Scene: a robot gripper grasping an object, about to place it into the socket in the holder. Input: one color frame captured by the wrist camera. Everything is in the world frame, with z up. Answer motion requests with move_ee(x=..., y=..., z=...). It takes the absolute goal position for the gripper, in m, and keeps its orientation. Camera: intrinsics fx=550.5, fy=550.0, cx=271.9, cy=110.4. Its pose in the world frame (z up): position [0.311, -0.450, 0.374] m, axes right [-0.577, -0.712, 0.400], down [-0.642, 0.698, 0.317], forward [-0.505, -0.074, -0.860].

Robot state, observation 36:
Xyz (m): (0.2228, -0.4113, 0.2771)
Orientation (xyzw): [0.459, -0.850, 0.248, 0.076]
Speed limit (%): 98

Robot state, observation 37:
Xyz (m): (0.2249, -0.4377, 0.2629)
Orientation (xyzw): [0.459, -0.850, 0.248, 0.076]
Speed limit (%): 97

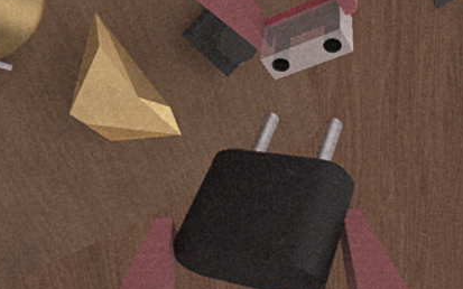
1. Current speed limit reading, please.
97%

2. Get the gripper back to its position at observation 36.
move_ee(x=0.2228, y=-0.4113, z=0.2771)

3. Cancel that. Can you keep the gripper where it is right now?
move_ee(x=0.2249, y=-0.4377, z=0.2629)
